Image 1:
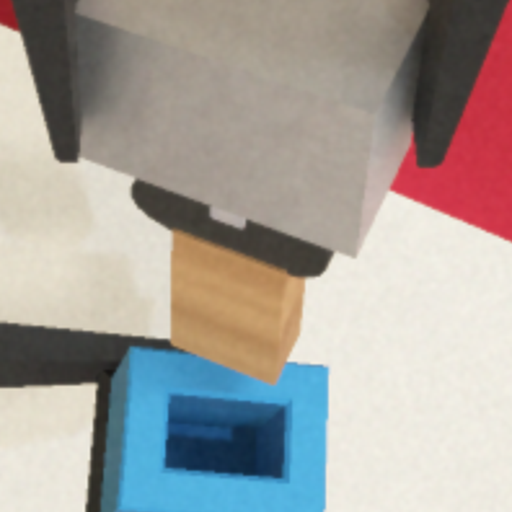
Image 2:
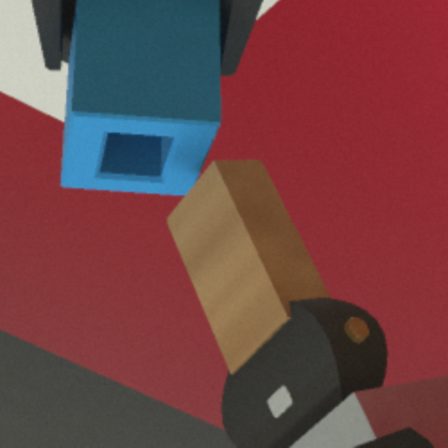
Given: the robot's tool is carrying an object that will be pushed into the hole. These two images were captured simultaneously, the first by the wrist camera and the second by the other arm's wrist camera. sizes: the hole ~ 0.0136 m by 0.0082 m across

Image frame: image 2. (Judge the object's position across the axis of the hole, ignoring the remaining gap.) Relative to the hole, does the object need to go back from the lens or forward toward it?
Forward toward the lens, 1 mm.
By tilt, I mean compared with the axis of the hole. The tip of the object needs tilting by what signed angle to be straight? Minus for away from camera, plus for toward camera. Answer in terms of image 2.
+7°
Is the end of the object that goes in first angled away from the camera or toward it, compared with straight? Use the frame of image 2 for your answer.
away
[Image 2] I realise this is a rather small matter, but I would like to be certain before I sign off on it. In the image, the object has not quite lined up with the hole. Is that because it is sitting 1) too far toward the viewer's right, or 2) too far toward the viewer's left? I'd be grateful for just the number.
1
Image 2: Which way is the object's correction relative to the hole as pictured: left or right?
Left
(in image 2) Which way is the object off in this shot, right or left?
It's off to the right.
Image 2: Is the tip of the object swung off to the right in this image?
No.
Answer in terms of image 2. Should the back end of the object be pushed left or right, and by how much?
Left, 22°
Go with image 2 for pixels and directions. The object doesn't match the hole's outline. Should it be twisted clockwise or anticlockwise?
anticlockwise
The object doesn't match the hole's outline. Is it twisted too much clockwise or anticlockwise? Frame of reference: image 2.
clockwise
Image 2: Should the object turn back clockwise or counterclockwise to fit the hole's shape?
counterclockwise
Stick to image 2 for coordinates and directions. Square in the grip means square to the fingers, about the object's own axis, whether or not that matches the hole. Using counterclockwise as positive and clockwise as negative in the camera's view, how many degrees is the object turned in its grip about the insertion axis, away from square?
-24°
